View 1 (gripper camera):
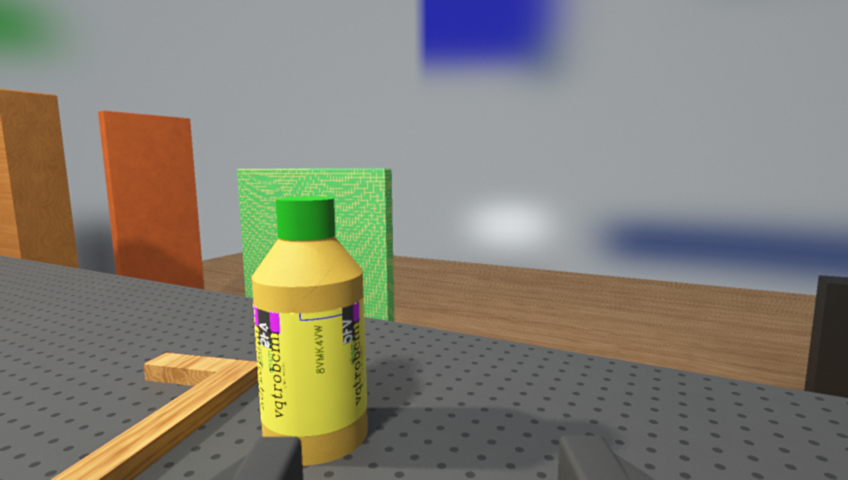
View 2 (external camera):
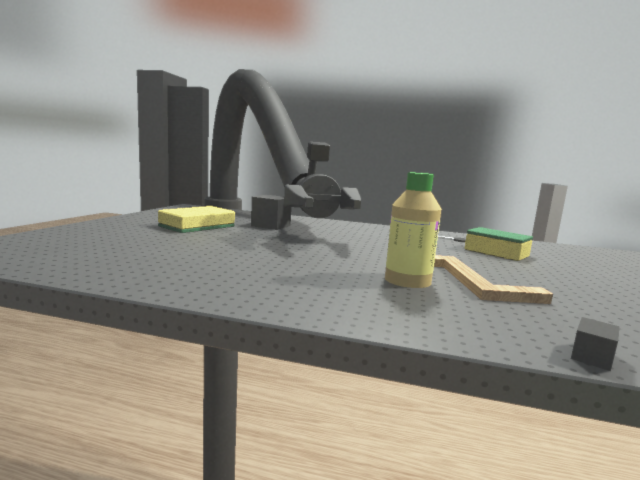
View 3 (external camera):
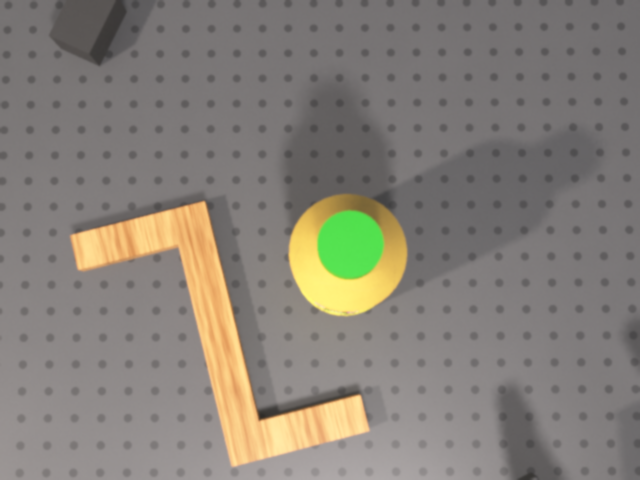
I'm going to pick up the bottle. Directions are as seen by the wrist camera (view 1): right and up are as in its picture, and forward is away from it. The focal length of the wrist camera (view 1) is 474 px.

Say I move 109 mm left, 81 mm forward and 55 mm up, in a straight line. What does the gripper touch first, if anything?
Nothing

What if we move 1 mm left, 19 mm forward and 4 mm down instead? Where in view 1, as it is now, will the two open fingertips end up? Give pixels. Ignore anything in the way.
(315, 443) and (532, 443)

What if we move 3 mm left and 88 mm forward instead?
(349, 364) and (492, 363)

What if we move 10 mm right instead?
(344, 462) and (600, 461)

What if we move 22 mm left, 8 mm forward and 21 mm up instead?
(222, 364) and (460, 363)

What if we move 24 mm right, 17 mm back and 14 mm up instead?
(399, 429) and (701, 428)

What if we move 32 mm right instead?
(440, 461) and (695, 460)

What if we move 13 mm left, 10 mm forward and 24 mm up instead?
(263, 349) and (496, 348)

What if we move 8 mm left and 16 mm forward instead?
(289, 434) and (513, 433)
